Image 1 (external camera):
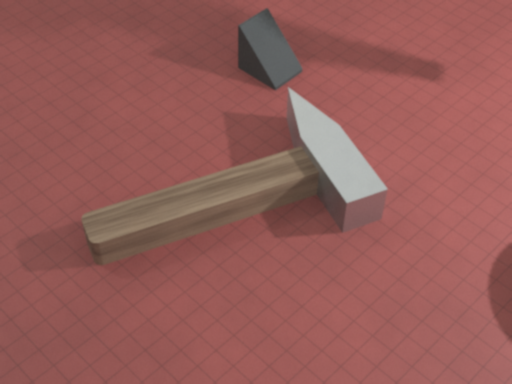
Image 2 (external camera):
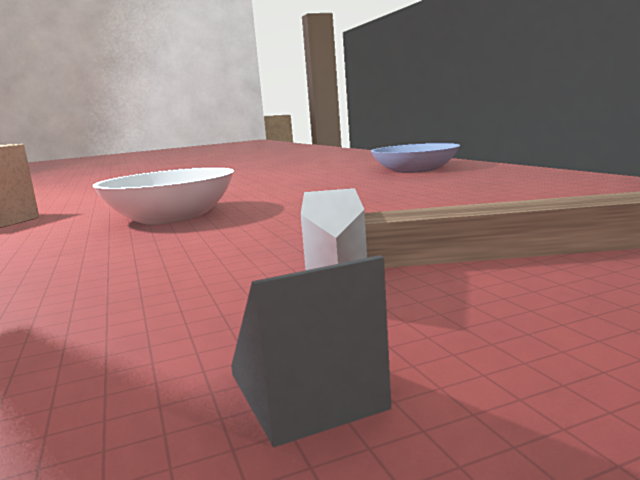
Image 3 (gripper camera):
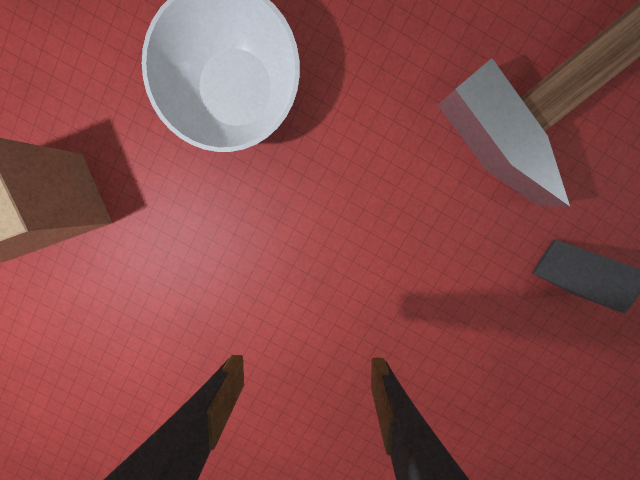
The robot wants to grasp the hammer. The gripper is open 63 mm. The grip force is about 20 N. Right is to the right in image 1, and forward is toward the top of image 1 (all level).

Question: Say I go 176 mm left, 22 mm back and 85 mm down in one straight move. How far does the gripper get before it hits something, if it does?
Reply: All the way
